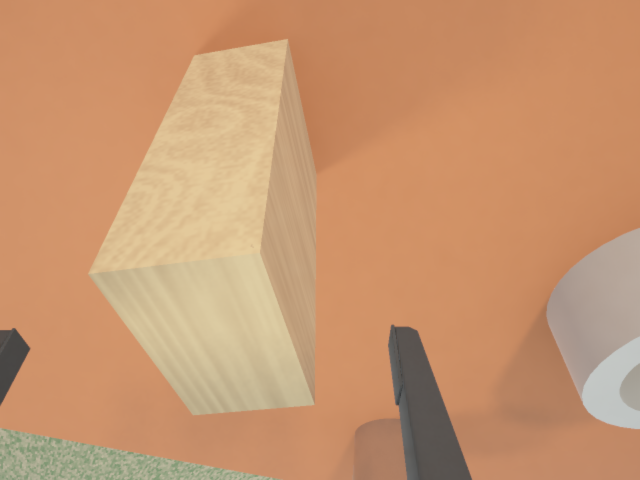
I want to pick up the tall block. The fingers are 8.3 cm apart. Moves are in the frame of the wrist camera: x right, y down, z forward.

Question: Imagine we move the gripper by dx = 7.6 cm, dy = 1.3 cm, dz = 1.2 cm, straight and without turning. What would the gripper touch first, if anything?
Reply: The tall block
